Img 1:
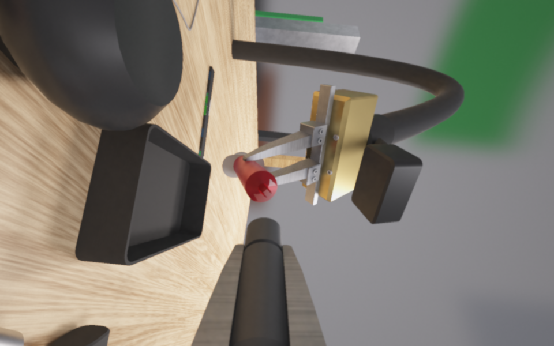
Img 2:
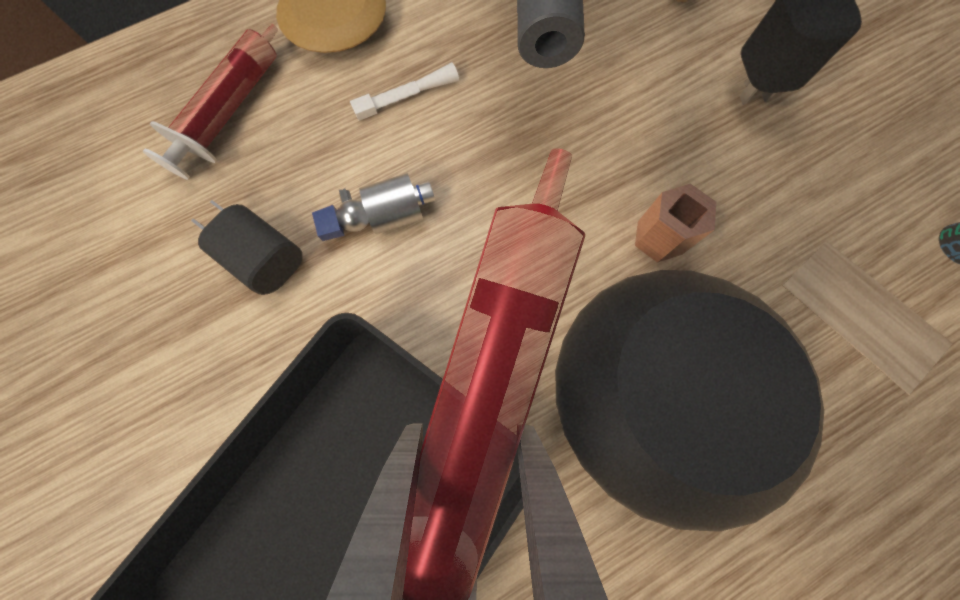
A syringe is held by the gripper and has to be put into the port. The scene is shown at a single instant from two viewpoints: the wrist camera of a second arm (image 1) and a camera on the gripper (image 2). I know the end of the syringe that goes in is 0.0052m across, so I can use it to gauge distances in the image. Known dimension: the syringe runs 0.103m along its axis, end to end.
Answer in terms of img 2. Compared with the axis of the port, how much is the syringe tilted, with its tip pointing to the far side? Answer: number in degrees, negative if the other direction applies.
-10
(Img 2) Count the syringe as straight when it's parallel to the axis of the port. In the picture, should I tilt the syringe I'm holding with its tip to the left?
Yes
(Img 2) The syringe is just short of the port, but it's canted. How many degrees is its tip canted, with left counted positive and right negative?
-19°
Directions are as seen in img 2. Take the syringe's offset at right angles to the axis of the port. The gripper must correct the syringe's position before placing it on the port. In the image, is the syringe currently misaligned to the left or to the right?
To the right
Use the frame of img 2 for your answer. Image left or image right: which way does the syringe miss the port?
Image right
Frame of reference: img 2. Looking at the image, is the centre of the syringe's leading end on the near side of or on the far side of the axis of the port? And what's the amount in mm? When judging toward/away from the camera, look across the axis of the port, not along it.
near side, 0.7 mm
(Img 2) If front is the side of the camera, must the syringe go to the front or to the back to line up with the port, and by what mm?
To the back, 0.7 mm.
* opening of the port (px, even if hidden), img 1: [263, 230]
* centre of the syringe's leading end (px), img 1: [267, 193]
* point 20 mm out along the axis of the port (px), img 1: [265, 201]
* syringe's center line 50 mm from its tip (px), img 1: [250, 174]
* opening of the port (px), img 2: [550, 44]
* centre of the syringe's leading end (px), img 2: [561, 153]
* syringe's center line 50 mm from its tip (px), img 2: [484, 399]
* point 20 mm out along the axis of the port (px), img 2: [553, 131]
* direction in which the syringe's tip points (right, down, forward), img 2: [0.30, -0.95, -0.04]
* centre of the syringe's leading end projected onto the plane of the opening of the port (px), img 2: [557, 40]
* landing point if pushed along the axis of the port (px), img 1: [266, 228]
